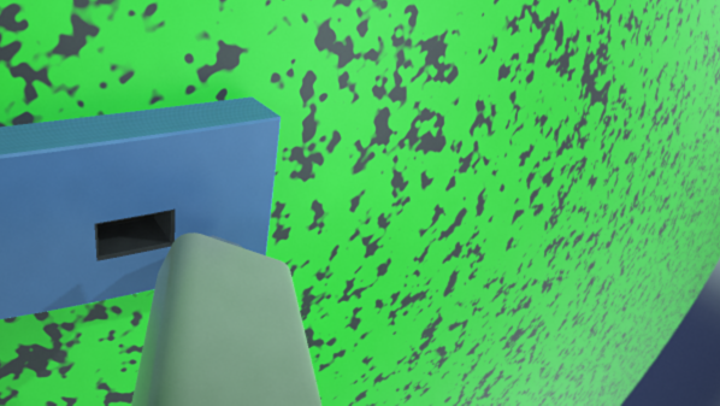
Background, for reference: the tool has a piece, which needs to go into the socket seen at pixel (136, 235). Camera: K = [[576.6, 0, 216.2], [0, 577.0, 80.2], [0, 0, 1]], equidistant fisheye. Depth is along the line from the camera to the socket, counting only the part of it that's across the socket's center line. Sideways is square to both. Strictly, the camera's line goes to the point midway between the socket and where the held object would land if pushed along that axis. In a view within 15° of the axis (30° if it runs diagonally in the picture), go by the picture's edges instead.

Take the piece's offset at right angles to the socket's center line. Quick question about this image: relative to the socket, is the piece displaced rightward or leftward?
It's displaced rightward.

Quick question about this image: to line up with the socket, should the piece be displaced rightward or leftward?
It should be displaced leftward.

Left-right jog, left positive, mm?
11.9 mm

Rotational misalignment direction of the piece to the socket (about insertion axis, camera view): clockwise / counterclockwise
clockwise

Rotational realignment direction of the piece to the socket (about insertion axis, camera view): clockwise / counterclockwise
counterclockwise

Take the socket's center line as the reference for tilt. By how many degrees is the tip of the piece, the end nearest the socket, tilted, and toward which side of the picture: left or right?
23° to the right

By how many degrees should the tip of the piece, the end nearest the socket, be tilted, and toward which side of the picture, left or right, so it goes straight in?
23° to the left

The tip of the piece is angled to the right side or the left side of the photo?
It is angled to the right side.

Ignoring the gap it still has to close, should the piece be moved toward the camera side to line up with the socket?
Yes

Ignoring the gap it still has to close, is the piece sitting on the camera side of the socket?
No
